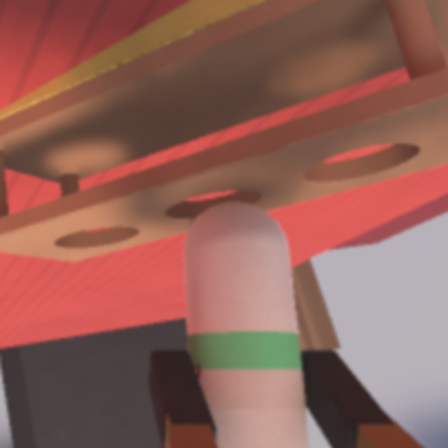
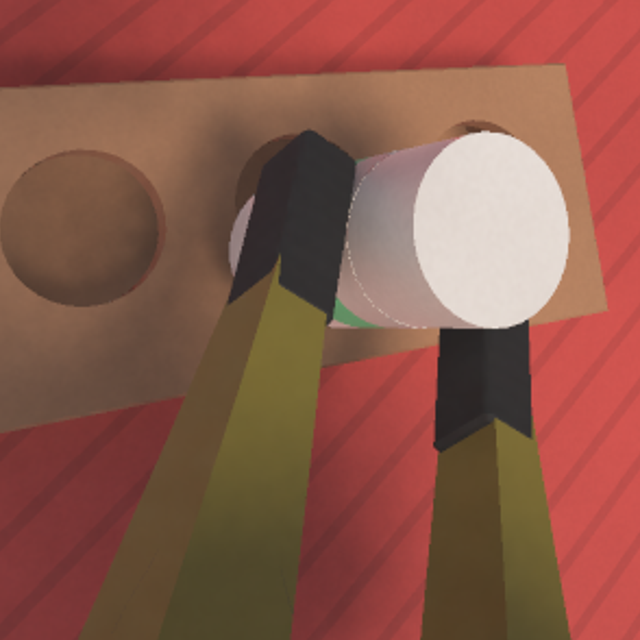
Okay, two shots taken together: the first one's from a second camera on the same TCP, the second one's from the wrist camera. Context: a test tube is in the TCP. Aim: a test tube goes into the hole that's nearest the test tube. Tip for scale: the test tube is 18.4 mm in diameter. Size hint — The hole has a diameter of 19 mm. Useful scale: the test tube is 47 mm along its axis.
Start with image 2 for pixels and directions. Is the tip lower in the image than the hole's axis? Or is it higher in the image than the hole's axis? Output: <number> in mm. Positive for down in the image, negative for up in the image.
5.0

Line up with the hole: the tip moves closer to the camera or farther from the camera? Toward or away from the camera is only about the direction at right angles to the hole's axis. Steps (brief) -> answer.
Image 2: tip at [273, 253], hole at [304, 202]
Image 1: tip at [231, 204], hole at [212, 205]
Let g be the gap along the axis, d the offset away from image 2's camera, and s the offset downward in image 2
s ≈ 5.0 mm
In image 2 it looks -6.0 mm out along the axis: 0.38 g + 0.92 d - 0.04 s = -6.0
In image 1 it looks 0.4 mm out along the axis: 0.97 g + 0.13 d - 0.2 s = 0.4
Solving: g = 2.4 mm, d = -7.3 mm
=> farther

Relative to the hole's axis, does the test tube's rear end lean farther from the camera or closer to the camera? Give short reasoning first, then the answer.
If it were straight, the test tube would be seen about 20° from end-on
It's seen about 26° from end-on
Its rear end leans 26 - 20 = 6° farther from the camera, so its tip points closer to the camera
=> farther

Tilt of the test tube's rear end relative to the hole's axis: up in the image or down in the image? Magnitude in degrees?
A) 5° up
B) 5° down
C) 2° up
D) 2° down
B
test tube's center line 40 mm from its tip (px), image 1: [249, 437]
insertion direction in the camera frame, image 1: [-0.12, -0.94, 0.31]
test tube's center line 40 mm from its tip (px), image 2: [453, 233]
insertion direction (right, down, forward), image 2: [-0.51, 0.19, 0.84]
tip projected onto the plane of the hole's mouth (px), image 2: [267, 255]
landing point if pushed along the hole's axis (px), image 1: [228, 192]
